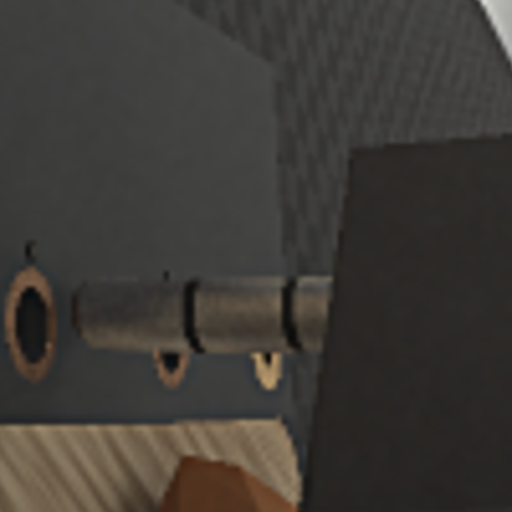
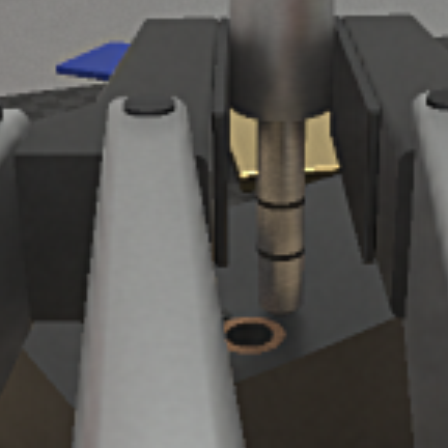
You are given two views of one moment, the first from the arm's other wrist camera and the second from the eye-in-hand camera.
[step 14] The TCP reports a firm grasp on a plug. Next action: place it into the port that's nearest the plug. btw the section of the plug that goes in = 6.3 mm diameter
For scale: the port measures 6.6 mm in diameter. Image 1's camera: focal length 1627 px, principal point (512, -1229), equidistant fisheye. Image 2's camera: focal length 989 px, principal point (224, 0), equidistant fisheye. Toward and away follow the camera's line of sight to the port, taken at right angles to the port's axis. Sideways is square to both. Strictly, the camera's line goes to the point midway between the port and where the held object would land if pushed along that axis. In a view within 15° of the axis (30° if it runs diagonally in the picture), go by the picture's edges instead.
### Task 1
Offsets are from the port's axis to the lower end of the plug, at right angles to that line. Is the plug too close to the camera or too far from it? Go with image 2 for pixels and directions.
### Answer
Too far
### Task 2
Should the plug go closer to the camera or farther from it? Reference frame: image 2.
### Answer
Closer
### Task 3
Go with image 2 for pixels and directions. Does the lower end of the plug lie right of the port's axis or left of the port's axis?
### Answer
right
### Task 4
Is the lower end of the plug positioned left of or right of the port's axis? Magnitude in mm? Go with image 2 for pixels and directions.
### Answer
4.2 mm right
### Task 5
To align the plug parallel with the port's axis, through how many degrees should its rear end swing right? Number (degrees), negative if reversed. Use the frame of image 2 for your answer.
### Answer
0.0
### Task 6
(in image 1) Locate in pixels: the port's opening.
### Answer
(32, 324)
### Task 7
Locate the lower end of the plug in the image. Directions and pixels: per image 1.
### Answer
(81, 312)
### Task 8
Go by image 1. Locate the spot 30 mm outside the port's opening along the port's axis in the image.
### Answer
(440, 324)
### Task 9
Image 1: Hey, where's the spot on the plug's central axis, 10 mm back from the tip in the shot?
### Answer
(207, 315)
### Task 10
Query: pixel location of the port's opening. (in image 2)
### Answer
(249, 334)
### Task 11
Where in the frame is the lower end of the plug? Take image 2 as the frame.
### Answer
(280, 307)
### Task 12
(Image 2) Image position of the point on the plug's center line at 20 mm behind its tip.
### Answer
(281, 176)
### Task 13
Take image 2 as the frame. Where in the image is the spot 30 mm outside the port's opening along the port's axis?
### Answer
(247, 128)
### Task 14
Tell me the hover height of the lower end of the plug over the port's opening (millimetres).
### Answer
1.4
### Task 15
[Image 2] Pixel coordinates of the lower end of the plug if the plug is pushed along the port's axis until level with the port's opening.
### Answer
(280, 316)
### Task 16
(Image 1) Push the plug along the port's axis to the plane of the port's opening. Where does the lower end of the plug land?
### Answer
(64, 311)
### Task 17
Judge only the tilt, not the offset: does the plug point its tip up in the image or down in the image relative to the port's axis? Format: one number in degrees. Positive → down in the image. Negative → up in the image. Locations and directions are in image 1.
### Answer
0.0
